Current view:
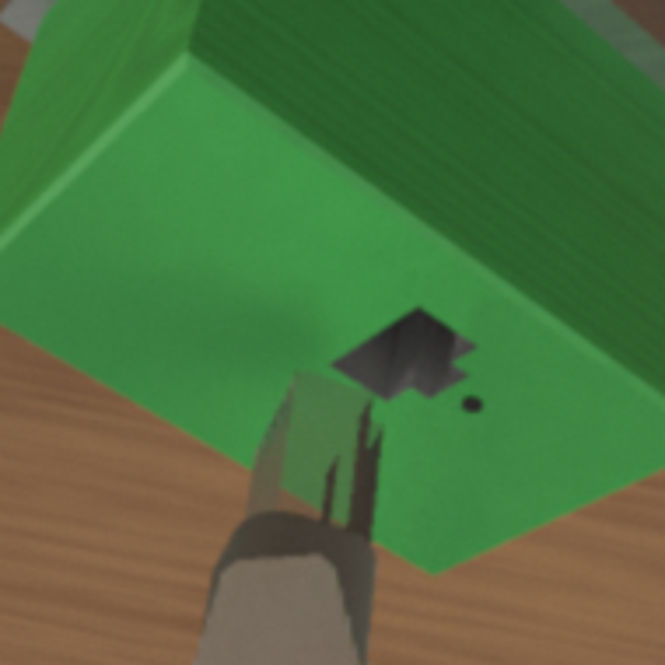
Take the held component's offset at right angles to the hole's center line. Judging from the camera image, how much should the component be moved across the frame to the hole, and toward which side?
6.5 mm toward the right
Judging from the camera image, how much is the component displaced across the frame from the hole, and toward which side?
6.5 mm toward the left
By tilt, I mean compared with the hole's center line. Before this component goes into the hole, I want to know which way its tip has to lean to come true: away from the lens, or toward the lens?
Toward the lens
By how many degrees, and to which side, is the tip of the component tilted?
3° to the left
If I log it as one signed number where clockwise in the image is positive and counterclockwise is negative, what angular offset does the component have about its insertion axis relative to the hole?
-20°
